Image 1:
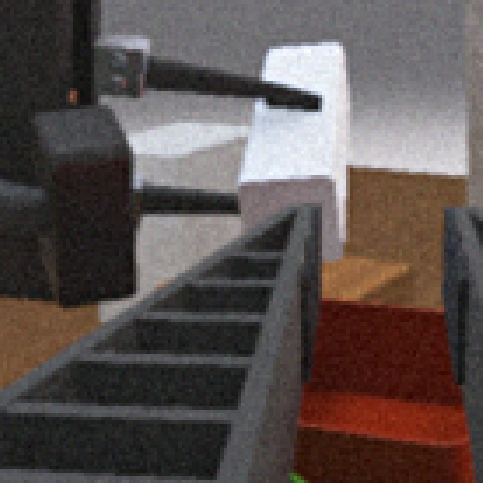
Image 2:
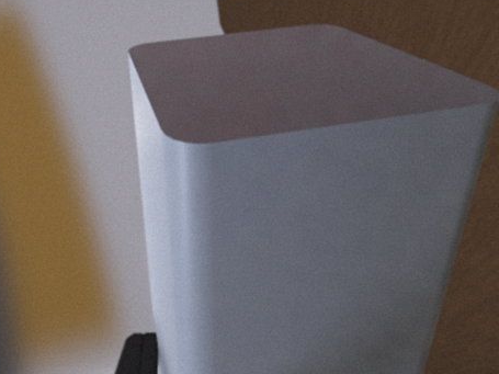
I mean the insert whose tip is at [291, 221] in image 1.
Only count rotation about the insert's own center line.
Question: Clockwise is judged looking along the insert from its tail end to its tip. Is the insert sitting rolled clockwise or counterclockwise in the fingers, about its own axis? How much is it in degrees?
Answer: clockwise, 12 degrees
